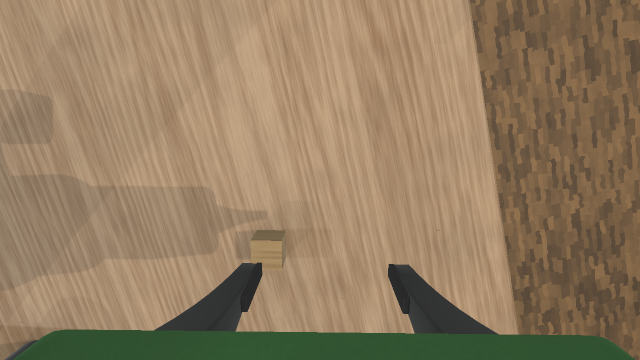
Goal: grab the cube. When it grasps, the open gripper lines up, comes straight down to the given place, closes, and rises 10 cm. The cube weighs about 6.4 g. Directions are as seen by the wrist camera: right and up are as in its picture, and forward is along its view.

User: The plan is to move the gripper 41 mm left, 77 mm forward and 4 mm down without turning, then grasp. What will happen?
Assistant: The fingers miss it, and close on air.
